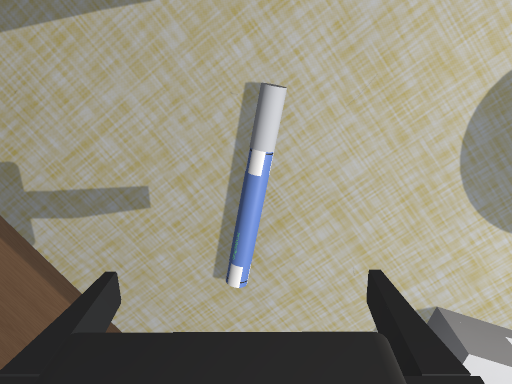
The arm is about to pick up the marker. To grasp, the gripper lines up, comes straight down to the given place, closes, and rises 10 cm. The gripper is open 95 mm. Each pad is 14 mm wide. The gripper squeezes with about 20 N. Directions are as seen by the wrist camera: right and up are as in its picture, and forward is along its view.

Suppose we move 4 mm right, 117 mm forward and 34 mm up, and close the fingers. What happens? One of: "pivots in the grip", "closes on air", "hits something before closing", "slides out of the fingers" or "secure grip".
secure grip

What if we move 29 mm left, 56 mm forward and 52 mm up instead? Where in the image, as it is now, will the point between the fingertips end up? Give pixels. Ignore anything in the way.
(190, 160)

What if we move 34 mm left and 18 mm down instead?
(153, 333)

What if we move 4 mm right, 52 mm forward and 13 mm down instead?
(254, 286)
